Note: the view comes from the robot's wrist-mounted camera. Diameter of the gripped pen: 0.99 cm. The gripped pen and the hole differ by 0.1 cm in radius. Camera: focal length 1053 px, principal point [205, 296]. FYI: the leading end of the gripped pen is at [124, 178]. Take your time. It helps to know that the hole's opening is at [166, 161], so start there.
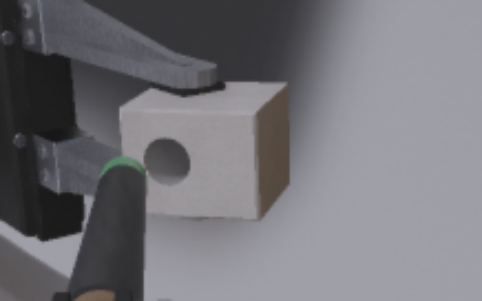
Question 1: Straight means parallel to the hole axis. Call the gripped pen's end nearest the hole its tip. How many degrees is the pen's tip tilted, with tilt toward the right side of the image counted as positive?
-20.2°
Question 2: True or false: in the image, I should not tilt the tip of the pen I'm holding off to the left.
True
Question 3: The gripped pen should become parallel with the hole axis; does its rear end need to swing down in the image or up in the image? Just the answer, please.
Down
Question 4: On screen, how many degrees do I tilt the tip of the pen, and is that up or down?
8.4°, up
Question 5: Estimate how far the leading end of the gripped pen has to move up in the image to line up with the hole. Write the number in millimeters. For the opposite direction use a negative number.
-4.8
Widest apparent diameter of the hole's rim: 50 px
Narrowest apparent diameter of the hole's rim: 44 px
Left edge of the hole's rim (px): [143, 159]
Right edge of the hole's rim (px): [190, 164]
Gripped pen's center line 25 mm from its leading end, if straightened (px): [77, 215]
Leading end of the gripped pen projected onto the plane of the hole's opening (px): [169, 142]
